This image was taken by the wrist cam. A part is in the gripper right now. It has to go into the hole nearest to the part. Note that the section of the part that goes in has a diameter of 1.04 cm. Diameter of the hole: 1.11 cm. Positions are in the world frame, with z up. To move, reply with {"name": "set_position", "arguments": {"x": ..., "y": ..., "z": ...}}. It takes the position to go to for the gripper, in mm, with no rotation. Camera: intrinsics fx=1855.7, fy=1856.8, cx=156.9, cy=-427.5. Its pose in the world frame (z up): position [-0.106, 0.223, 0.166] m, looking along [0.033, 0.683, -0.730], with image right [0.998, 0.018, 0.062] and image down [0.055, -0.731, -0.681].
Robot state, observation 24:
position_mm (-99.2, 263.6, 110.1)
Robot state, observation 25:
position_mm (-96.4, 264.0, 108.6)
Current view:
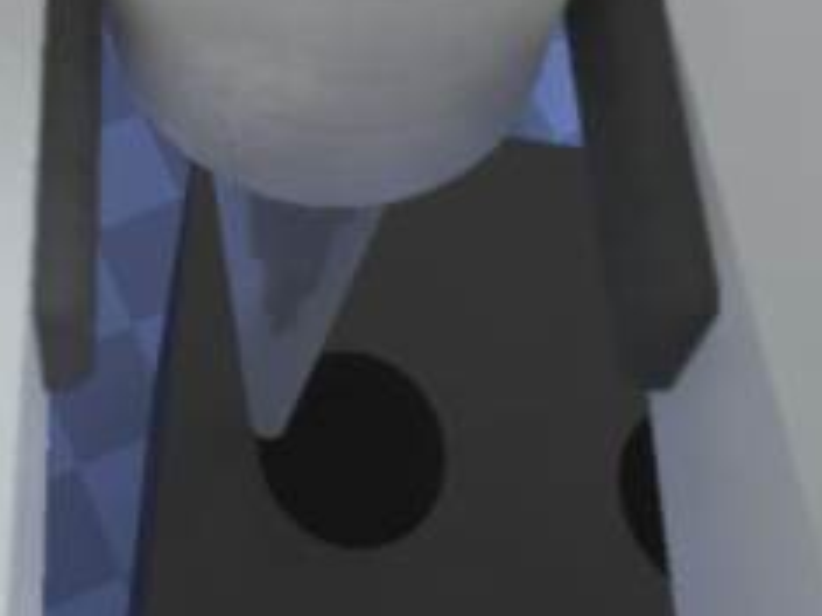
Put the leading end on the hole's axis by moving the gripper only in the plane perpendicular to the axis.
{"name": "set_position", "arguments": {"x": -91.5, "y": 262.7, "z": 108.6}}

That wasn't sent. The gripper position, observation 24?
(-99.2, 263.6, 110.1)
